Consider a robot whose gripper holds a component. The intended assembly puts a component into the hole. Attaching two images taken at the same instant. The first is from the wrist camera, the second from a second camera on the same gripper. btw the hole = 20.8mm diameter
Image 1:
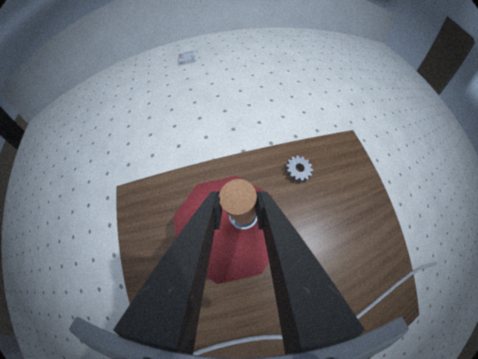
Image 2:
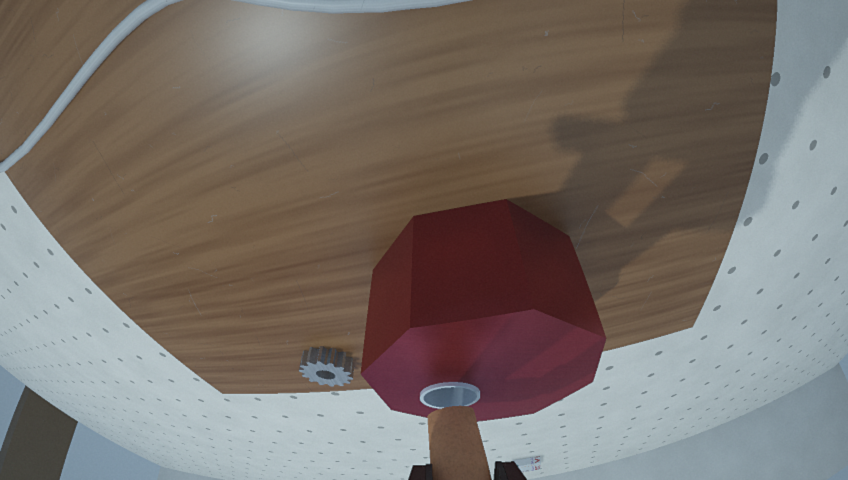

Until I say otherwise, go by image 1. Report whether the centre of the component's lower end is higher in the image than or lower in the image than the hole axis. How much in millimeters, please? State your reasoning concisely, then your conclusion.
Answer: Tip at (243, 212), hole at (243, 214)
Gap along the axis ≈ 7.1 mm
Pushed straight in, it lands at (243, 214)
Its miss has a component of 0.1 px toward the bottom of the picture
Scale that way ≈ 1.2 px/mm
Offset = 0.1 / 1.2 = 0.1 mm
Final answer: lower, 0.1 mm

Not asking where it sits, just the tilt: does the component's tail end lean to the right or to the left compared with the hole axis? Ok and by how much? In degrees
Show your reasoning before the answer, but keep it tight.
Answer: Tip at (243, 212)
30 mm back along its center line: (239, 200)
If it were straight, that would be at (244, 200)
The difference has a component of 5.6 px to the left
At about 1.63 px/mm, that's 5.6 / 1.63 = 3.4 mm
Its tail end leans asin(3.4 / 30) = 7° that way, so its tip points to the right
Final answer: left, 7°

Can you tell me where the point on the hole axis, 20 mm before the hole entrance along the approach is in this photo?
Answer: (244, 208)

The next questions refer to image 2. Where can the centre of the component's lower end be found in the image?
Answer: (450, 414)

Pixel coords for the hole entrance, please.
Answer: (450, 398)

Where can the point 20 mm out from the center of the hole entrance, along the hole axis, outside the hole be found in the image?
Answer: (451, 446)

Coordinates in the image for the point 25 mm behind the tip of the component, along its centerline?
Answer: (461, 476)

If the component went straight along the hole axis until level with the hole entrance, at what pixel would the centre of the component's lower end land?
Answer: (450, 398)
